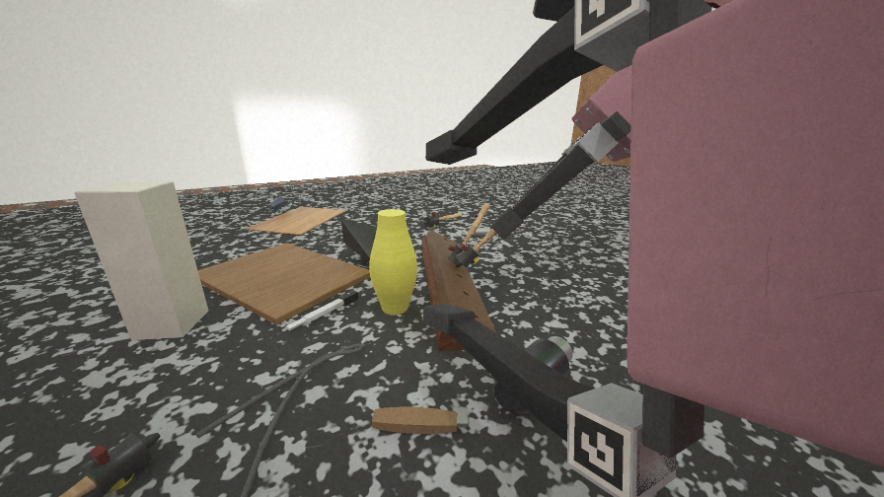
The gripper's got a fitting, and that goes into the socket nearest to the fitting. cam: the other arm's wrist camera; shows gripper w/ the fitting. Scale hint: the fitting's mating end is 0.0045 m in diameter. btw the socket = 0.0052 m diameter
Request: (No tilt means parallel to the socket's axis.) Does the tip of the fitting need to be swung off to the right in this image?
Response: Yes.
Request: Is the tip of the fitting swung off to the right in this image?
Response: No.
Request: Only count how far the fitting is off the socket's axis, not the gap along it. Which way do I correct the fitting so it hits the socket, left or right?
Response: right
